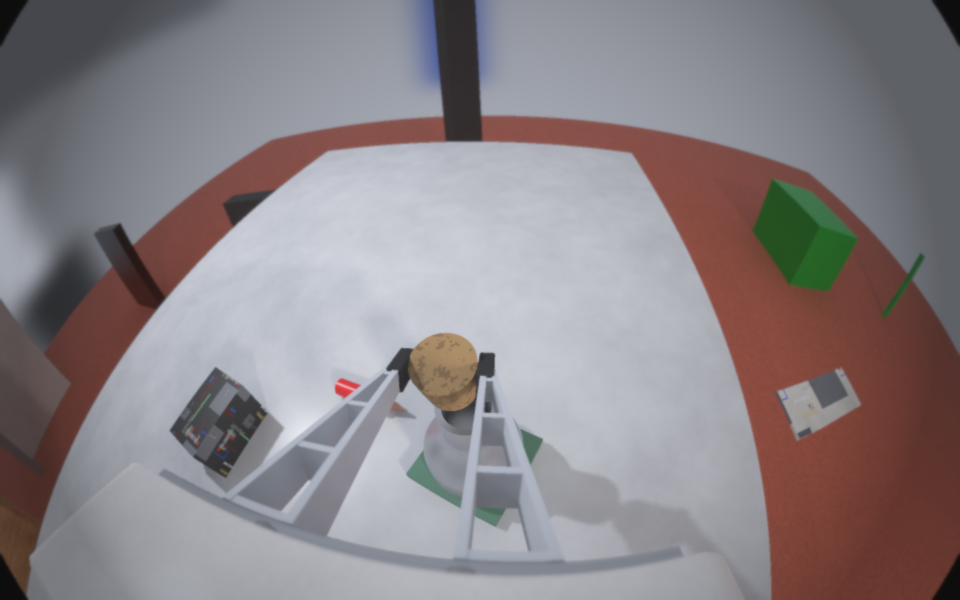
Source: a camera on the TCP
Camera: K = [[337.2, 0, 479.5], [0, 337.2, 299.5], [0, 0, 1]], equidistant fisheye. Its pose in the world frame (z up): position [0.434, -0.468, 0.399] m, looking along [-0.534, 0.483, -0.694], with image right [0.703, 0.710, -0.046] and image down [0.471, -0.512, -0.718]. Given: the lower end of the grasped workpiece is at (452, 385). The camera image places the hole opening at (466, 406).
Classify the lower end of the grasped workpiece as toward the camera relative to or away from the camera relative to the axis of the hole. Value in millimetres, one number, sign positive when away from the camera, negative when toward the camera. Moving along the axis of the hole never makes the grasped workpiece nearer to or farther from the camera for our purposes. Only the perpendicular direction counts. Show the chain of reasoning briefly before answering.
Leading end at (452, 385), hole at (466, 406)
Gap along the axis ≈ 27.9 mm
Pushed straight in, it lands at (458, 413)
Its miss has a component of 6.0 px toward the camera
Scale that way ≈ 1.69 px/mm
Offset = 6.0 / 1.69 = 3.6 mm
Answer: -3.6
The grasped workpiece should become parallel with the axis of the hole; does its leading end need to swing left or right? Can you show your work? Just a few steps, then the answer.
Leading end at (452, 385)
20 mm back along its center line: (443, 365)
If it were straight, that would be at (446, 359)
The difference has a component of 4.1 px left
At about 2.52 px/mm, that's 4.1 / 2.52 = 1.6 mm
Its top leans asin(1.6 / 20) = 5° that way, so its leading end points right
Answer: Left
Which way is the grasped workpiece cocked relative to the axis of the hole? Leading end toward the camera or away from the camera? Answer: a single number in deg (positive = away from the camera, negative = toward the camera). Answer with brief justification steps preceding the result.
Leading end at (452, 385)
20 mm back along its center line: (443, 365)
If it were straight, that would be at (446, 359)
The difference has a component of 4.9 px toward the camera
At about 2.03 px/mm, that's 4.9 / 2.03 = 2.4 mm
Its top leans asin(2.4 / 20) = 7° that way, so its leading end points away from the camera
Answer: 7
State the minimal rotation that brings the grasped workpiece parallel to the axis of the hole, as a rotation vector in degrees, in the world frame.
[-8, -3, 0]
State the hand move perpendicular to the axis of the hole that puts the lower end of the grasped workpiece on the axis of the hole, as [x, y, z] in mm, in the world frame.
[-0.3, 6.0, 0.0]
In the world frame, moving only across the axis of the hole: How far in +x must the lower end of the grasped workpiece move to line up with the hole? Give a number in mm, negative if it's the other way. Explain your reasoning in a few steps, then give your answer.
Move right ≈ 4.9 mm, along [0.55, 0.84, 0.00]
Move away from the camera ≈ 3.5 mm, along [-0.84, 0.55, 0.00]
x: 4.9 × 0.55 + 3.5 × -0.84 = -0.2 mm
Answer: -0.2
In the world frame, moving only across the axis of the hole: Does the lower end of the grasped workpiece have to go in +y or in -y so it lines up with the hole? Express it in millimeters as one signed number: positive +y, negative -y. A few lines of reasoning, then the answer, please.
Move right ≈ 4.9 mm, along [0.55, 0.84, 0.00]
Move away from the camera ≈ 3.5 mm, along [-0.84, 0.55, 0.00]
y: 4.9 × 0.84 + 3.5 × 0.55 = 6.0 mm
Answer: 6.0
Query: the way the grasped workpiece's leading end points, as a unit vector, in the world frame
[-0.06, 0.13, -0.99]
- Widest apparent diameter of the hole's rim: 51 px
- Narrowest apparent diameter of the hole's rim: 44 px
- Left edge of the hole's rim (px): (440, 410)
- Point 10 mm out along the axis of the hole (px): (464, 396)
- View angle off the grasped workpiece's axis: 26°
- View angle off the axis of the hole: 28°
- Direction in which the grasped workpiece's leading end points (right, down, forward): [0.10, 0.62, 0.78]
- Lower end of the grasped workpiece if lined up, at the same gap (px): (461, 377)
